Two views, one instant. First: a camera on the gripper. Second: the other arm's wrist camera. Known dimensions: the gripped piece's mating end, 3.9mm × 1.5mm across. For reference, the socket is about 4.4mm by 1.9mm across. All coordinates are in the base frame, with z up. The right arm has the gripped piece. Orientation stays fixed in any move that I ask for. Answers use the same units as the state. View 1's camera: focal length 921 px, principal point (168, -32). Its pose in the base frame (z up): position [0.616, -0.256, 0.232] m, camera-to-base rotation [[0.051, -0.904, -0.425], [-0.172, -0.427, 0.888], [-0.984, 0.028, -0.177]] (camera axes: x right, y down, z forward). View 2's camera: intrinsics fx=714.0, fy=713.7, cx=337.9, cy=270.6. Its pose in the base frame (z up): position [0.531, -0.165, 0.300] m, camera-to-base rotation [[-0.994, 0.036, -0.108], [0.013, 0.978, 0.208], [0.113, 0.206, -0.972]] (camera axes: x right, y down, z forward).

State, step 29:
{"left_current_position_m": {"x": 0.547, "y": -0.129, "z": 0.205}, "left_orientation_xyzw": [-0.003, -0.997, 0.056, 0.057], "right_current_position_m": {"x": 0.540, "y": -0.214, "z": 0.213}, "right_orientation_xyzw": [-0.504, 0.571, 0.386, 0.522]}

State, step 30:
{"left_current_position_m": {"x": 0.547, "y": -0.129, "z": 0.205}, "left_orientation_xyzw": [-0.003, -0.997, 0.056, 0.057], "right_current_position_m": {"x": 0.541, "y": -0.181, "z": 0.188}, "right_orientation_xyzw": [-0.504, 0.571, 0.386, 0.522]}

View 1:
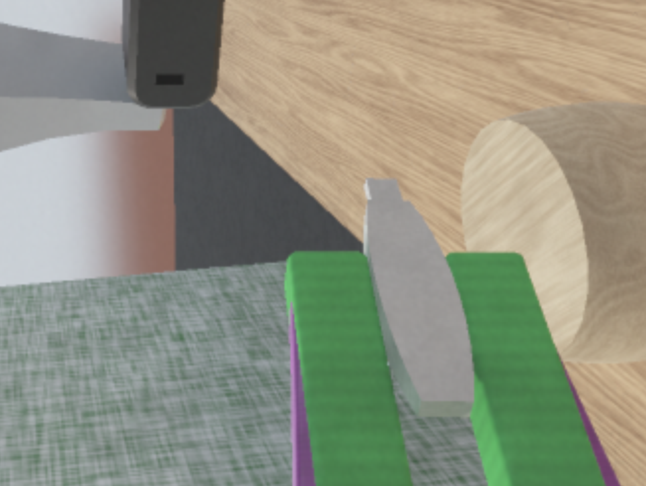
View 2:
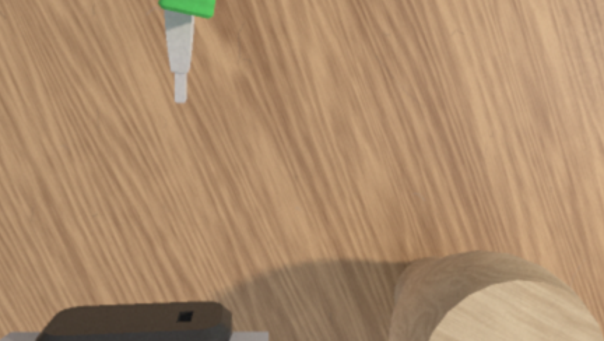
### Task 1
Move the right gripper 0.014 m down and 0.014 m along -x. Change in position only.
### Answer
{"x": -0.014, "y": 0.000, "z": -0.014}
